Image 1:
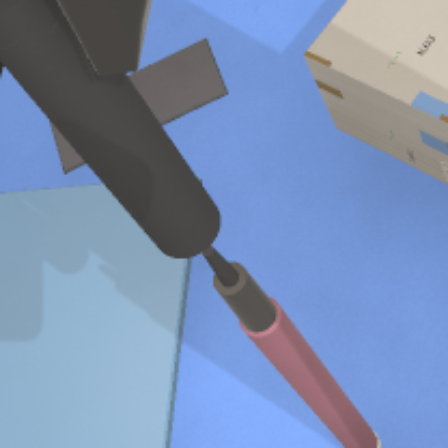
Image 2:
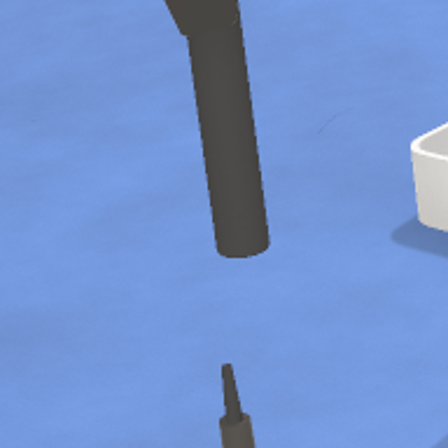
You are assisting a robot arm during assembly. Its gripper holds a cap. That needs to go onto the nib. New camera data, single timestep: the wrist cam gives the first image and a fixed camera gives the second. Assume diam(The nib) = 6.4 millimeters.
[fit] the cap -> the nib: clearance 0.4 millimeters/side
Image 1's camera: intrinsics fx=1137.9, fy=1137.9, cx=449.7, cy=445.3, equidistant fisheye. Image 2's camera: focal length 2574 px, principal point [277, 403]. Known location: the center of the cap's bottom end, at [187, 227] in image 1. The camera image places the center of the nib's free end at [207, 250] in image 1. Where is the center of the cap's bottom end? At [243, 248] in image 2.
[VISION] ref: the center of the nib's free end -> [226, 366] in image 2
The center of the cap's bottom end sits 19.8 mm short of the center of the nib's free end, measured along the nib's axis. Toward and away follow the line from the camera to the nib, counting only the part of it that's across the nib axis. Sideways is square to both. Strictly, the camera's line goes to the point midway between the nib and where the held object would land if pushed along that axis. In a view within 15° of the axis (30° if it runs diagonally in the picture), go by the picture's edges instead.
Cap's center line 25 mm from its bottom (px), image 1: [116, 134]
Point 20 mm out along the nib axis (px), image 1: [159, 189]
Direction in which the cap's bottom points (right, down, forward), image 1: [0.12, 0.25, 0.96]
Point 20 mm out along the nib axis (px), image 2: [210, 262]
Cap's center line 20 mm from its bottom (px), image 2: [229, 140]
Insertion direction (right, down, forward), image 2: [0.13, 0.89, 0.44]
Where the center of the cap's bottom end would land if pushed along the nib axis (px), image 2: [258, 350]
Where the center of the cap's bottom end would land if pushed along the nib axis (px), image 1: [233, 285]

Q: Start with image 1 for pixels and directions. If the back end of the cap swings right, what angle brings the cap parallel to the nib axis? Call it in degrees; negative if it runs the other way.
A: -1

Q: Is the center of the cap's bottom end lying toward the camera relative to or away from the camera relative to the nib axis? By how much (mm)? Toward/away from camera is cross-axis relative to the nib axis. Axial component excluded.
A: 7.6 mm toward

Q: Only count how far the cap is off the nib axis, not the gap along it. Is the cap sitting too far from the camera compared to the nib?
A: No

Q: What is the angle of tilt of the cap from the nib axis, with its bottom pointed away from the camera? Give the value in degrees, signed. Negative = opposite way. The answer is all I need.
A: 1

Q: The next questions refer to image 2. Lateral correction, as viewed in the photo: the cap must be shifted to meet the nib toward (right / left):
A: Left

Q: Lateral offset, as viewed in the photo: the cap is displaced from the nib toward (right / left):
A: Right
